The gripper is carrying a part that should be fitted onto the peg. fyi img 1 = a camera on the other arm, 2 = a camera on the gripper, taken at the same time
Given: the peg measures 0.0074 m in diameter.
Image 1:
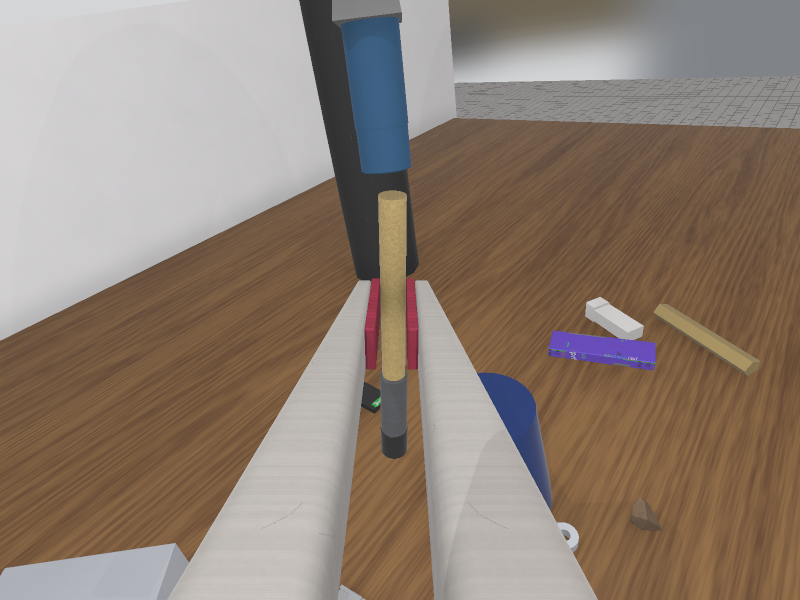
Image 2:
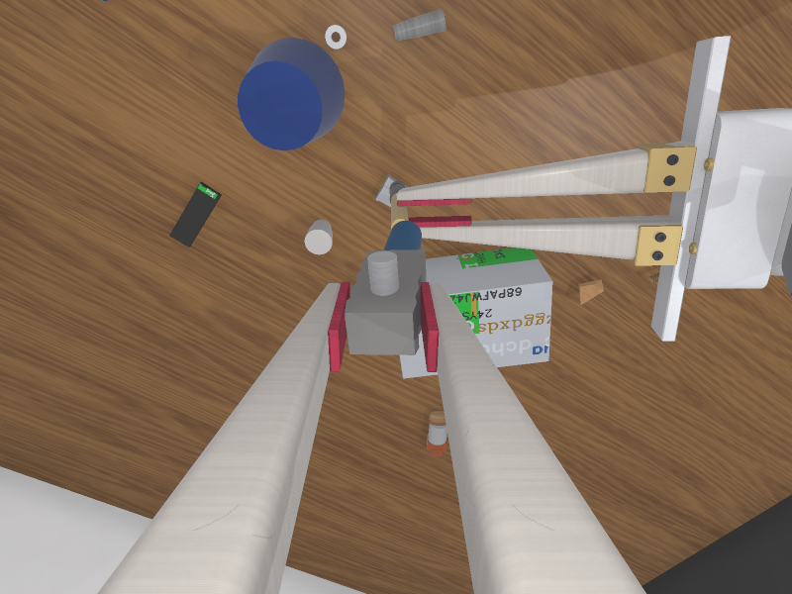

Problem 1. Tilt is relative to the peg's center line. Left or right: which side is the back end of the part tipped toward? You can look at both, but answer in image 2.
Left
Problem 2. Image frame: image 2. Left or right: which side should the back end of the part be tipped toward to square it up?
Right
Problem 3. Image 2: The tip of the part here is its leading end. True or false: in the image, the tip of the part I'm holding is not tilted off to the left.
True
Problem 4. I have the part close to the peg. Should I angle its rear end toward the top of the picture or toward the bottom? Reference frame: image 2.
Top
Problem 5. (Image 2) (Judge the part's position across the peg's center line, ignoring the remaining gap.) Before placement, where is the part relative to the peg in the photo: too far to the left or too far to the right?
It's too far to the right.
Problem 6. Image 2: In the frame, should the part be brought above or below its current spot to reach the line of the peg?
Above
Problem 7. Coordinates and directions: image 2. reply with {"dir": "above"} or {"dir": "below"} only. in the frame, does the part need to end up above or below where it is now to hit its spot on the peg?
{"dir": "above"}
